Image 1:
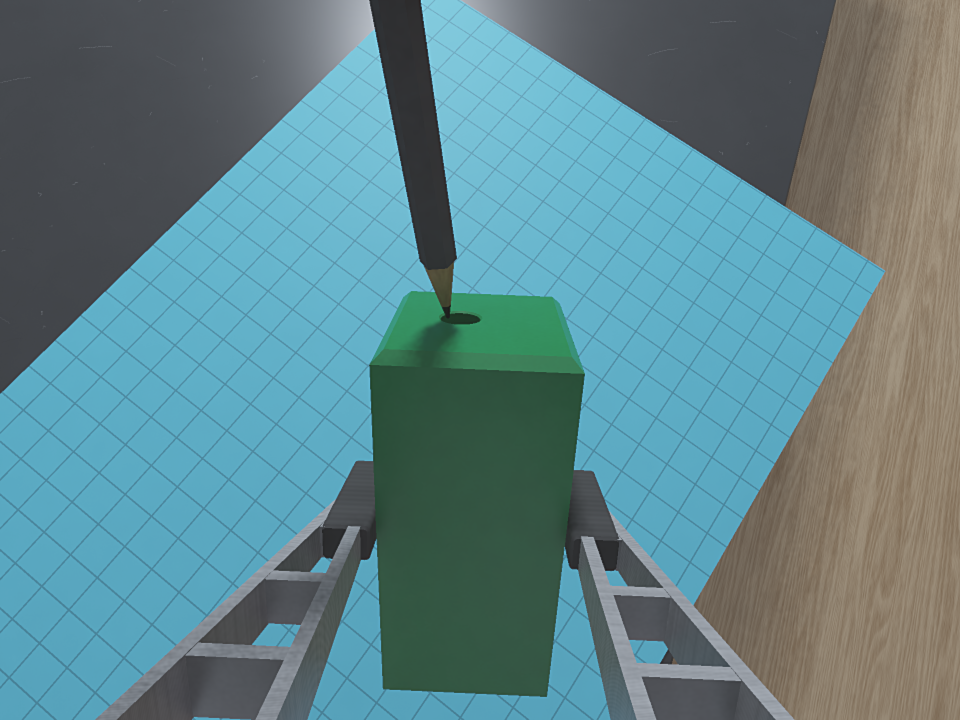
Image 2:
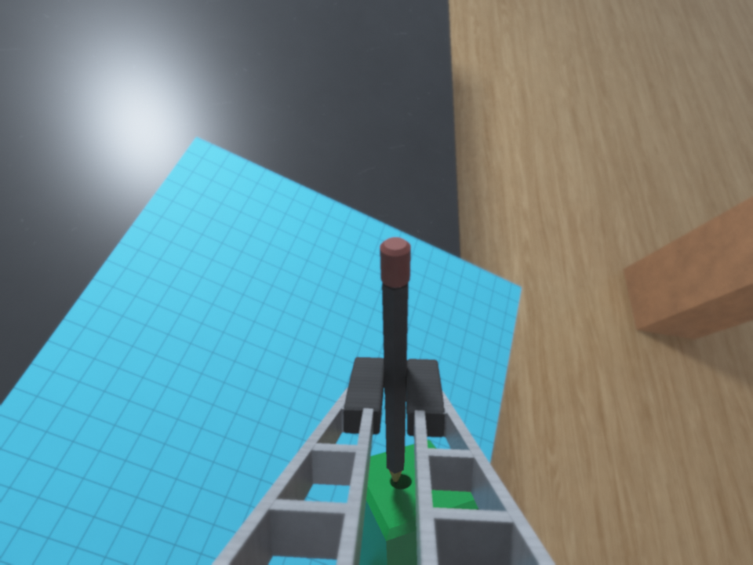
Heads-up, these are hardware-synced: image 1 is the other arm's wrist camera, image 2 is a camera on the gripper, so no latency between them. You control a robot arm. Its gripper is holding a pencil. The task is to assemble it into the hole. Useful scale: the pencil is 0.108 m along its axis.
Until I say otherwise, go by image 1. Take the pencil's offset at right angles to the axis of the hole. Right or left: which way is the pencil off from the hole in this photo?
It's off to the left.
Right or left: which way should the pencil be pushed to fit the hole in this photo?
It should be pushed to the right.
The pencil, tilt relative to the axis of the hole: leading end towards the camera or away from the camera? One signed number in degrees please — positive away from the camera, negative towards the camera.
20.6
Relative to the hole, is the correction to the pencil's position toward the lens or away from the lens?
Away from the lens
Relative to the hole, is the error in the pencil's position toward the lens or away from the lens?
Toward the lens
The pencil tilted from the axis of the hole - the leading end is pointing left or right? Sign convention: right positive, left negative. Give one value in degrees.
7.9
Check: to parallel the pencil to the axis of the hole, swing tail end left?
No
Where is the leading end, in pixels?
(448, 317)
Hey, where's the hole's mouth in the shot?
(460, 317)
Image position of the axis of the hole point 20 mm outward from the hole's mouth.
(463, 217)
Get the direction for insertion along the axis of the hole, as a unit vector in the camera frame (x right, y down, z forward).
[-0.04, 0.92, 0.39]
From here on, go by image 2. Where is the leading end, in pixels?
(395, 483)
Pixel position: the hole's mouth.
(400, 480)
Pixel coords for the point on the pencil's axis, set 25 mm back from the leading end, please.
(395, 447)
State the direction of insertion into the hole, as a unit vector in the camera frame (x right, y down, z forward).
[0.05, 0.95, 0.31]
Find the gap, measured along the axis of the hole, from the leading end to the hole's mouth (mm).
0.2
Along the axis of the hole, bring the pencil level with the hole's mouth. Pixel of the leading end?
(395, 484)
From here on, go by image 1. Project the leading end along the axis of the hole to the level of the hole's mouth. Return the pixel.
(448, 318)
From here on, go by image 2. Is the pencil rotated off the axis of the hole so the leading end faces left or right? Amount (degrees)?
1.2 degrees left
